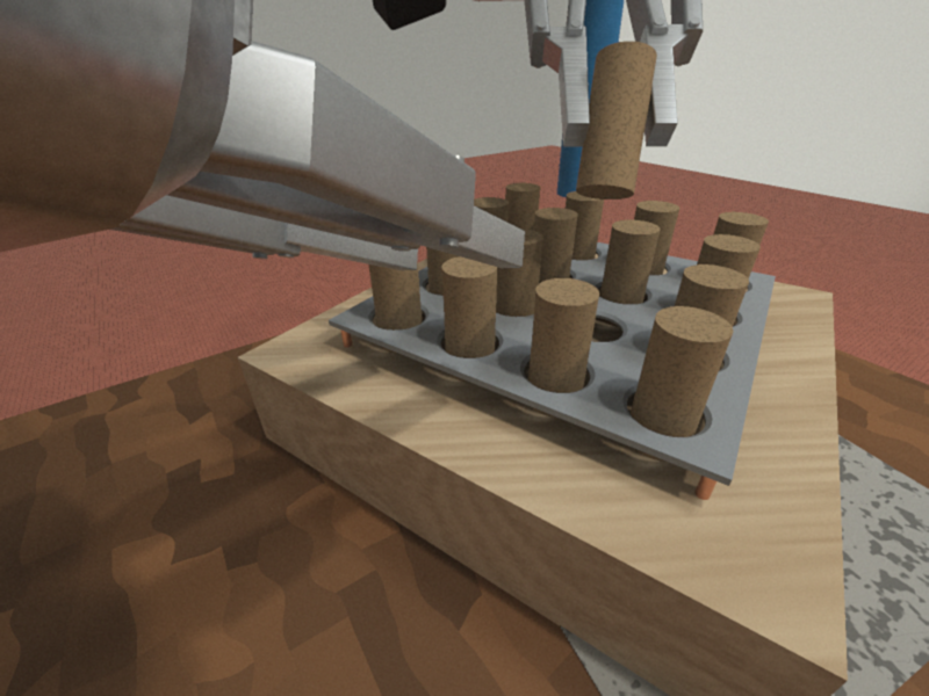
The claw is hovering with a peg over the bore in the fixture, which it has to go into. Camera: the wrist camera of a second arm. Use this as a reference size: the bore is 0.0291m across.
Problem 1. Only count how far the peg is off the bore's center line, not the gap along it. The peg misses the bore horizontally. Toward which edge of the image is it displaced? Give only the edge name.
left

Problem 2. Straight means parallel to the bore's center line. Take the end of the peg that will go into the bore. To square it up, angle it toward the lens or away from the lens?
Away from the lens

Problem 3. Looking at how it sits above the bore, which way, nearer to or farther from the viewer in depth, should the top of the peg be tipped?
Toward the viewer

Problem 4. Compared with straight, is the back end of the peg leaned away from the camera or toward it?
Away from the camera
